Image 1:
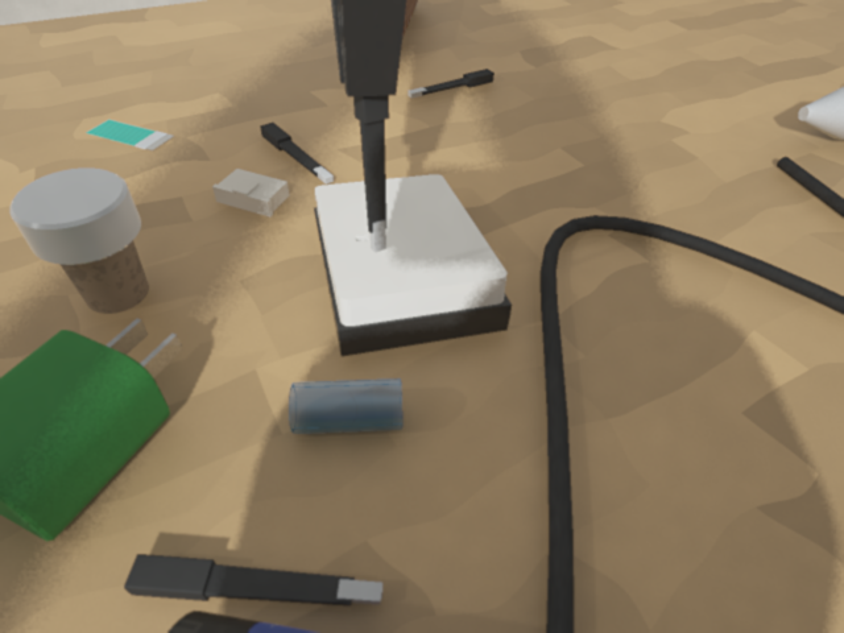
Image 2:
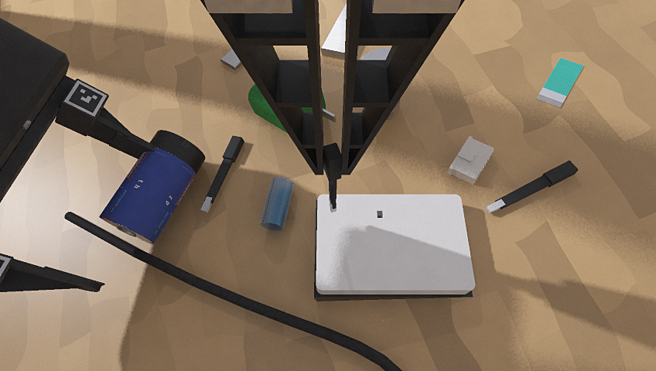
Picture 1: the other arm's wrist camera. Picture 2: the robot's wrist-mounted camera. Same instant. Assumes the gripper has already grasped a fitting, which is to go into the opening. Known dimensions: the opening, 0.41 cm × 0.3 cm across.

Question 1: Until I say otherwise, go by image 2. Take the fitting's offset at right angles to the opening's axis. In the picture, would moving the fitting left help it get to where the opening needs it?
No
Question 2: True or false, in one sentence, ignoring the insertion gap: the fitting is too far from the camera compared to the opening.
False, it is not too far from the camera.
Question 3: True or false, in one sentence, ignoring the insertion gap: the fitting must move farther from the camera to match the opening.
True, it must move farther from the camera.
